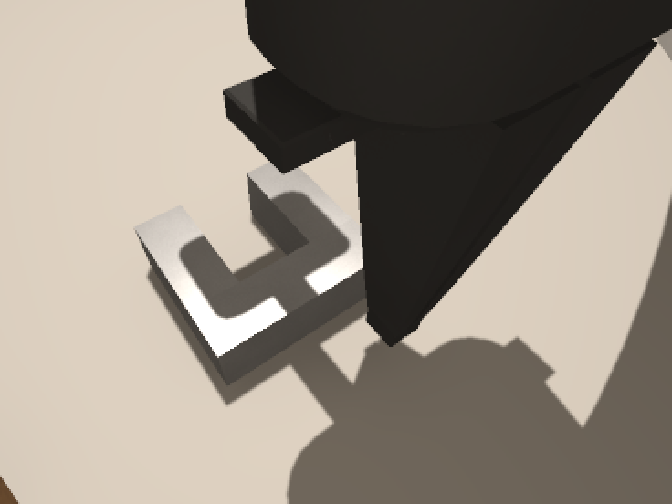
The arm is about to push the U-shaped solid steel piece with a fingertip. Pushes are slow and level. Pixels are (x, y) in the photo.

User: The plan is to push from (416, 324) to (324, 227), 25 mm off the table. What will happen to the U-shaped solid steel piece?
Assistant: It slides, and turns counterclockwise by about 25° (seen from above).
